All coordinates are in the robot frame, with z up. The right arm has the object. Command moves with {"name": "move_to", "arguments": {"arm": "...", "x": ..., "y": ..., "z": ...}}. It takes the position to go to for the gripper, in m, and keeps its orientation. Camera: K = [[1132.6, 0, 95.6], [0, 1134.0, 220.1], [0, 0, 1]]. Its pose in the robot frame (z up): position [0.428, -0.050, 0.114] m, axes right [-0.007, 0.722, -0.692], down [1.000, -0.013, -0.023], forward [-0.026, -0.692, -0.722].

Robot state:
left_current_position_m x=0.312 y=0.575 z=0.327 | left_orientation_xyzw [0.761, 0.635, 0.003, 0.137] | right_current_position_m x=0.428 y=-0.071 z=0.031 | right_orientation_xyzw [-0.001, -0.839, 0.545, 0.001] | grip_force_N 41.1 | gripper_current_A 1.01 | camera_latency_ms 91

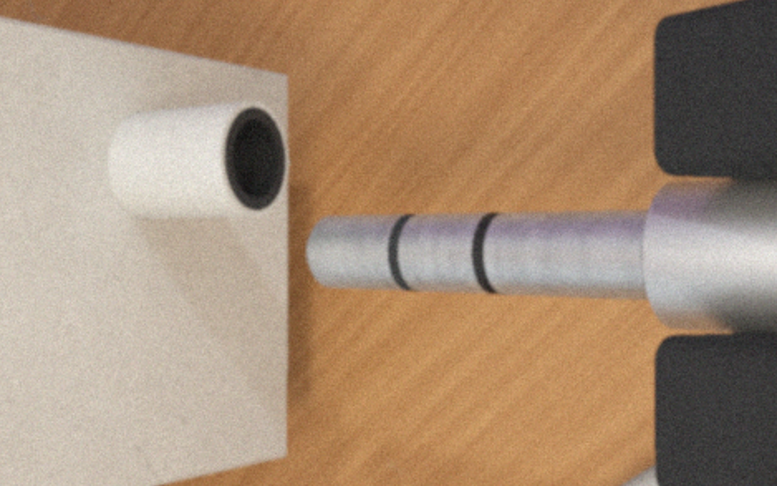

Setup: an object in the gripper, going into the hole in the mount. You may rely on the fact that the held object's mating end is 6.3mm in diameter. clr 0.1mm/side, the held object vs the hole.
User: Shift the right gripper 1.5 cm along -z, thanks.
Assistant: {"name": "move_to", "arguments": {"arm": "right", "x": 0.428, "y": -0.071, "z": 0.016}}
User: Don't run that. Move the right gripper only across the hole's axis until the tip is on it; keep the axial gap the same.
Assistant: {"name": "move_to", "arguments": {"arm": "right", "x": 0.420, "y": -0.071, "z": 0.039}}
